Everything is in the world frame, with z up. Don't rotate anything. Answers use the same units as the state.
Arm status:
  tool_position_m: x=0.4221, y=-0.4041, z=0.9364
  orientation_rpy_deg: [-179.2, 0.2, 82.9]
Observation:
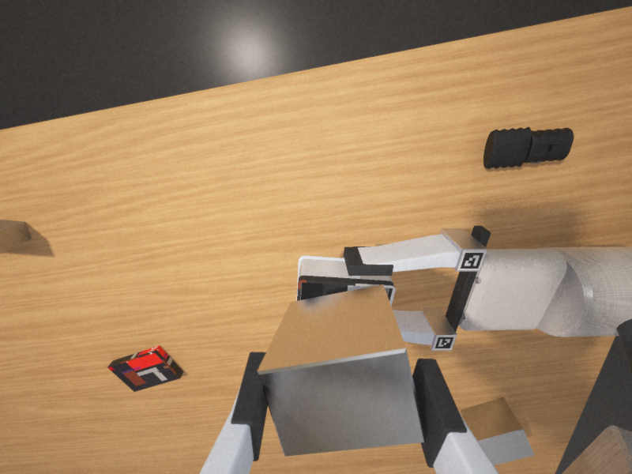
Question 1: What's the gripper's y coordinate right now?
-0.4041 m

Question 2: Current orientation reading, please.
[-179.2, 0.2, 82.9]

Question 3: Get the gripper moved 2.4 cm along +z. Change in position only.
x=0.0000, y=0.0000, z=0.0240
